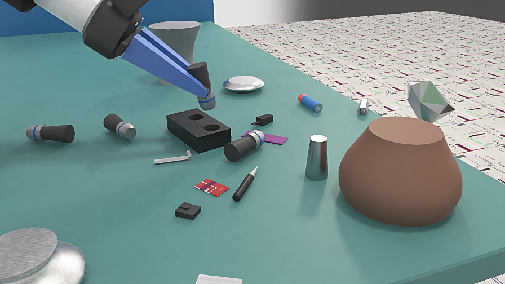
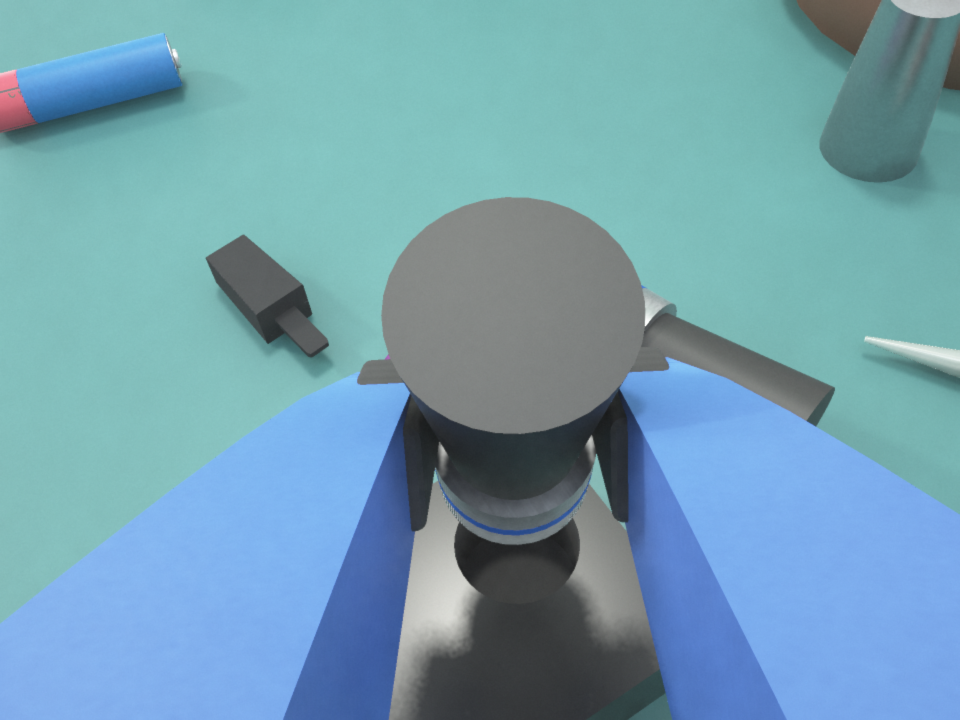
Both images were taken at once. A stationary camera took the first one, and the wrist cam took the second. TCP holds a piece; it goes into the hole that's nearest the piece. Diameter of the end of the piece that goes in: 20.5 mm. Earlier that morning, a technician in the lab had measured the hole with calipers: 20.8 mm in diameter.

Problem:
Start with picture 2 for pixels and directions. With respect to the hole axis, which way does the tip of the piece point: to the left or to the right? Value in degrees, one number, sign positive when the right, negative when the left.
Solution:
-1
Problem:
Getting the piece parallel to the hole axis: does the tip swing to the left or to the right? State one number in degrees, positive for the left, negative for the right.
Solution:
-1
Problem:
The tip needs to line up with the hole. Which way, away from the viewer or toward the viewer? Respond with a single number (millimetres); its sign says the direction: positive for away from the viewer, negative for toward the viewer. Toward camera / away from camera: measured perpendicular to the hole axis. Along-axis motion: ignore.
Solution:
1.9
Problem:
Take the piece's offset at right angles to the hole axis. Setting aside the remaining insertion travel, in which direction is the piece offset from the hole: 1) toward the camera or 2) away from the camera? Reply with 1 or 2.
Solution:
1
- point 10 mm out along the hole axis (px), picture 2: [515, 516]
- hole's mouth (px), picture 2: [516, 542]
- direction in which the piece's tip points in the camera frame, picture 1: [0.22, 0.87, 0.44]
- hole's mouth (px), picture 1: [212, 127]
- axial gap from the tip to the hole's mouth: 25.4 mm
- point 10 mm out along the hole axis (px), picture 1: [211, 119]
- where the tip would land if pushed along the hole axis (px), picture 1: [210, 127]
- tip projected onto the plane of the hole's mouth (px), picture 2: [516, 553]
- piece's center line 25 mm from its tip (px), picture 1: [203, 88]
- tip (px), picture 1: [209, 108]
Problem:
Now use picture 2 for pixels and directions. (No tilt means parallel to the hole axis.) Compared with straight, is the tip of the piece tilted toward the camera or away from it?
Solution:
The tip is tilted 12° away from the camera.
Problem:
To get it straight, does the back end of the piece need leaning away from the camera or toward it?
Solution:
Away from the camera
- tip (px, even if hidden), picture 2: [513, 480]
